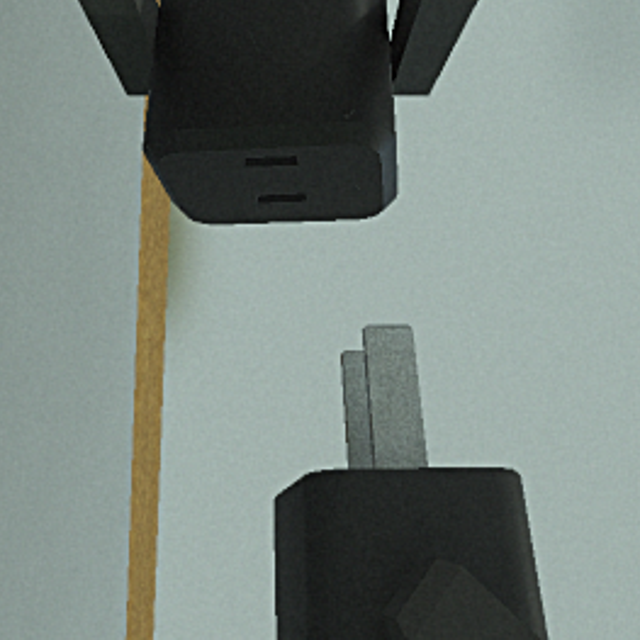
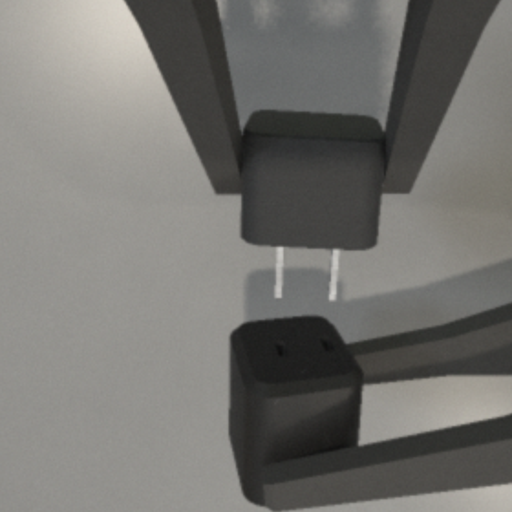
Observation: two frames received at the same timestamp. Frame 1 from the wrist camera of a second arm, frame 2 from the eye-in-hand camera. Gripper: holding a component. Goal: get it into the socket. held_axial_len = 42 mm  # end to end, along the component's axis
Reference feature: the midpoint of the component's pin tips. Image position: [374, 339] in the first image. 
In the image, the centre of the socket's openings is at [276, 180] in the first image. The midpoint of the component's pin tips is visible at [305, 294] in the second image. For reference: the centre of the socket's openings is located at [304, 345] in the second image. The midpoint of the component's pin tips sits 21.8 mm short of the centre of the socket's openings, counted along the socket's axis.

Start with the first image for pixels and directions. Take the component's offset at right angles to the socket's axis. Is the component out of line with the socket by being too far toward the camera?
No

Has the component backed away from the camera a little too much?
Yes

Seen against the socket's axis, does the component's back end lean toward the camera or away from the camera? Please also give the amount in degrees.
0 degrees

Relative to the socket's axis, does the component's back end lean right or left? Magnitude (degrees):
Right, 2 degrees

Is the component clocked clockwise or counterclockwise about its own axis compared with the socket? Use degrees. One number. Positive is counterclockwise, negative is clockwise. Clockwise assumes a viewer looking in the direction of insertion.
-16

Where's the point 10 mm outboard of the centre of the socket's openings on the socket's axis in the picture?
[275, 246]

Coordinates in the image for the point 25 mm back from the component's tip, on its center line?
[393, 555]

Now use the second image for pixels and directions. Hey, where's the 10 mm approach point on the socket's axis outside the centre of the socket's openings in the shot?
[305, 312]

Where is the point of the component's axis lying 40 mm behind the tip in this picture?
[314, 132]

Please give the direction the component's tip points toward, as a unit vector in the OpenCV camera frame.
[-0.06, 0.96, 0.29]

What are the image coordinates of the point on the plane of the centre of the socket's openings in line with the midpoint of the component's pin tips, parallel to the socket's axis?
[301, 374]

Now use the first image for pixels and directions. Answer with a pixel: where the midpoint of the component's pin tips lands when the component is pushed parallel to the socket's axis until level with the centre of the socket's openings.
[367, 189]
